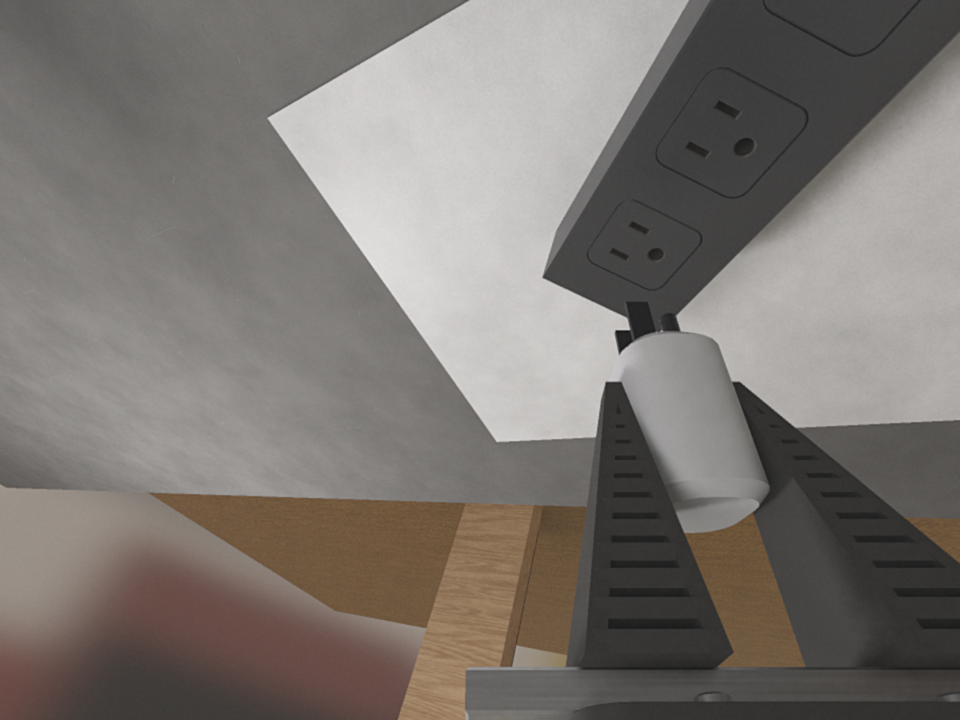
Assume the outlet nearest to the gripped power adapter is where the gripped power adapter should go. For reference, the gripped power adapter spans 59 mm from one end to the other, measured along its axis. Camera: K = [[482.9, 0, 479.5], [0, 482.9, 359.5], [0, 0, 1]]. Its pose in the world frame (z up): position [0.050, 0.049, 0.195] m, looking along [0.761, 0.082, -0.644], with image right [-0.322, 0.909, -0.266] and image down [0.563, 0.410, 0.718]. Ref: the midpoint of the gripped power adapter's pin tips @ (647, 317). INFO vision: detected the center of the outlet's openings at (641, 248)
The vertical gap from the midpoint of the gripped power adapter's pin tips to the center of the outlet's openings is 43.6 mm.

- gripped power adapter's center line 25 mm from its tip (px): (666, 388)
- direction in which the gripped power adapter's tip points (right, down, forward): [0.00, -0.81, 0.58]
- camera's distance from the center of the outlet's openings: 18.9 cm
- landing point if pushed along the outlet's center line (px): (652, 235)
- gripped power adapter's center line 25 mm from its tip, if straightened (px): (643, 380)
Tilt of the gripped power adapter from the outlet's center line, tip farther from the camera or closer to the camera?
closer
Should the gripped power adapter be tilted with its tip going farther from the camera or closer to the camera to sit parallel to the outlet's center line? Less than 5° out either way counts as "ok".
farther
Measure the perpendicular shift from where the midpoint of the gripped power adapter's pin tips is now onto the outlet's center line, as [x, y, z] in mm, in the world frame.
[6.2, -0.3, 0.0]
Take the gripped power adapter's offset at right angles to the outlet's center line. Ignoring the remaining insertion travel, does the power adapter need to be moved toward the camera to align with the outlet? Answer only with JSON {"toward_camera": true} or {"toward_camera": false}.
{"toward_camera": false}
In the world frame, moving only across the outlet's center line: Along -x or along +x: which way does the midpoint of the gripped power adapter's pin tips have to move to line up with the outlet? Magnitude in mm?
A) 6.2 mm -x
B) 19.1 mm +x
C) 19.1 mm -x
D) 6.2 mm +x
D
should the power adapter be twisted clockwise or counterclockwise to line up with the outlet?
clockwise
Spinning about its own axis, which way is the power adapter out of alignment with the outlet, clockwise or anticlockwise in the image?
It's out anticlockwise.
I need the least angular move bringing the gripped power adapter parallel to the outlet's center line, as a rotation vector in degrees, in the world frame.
[17, -1, 0]
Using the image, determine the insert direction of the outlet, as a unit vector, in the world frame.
[0.00, 0.00, -1.00]
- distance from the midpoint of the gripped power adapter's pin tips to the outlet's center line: 6.2 mm
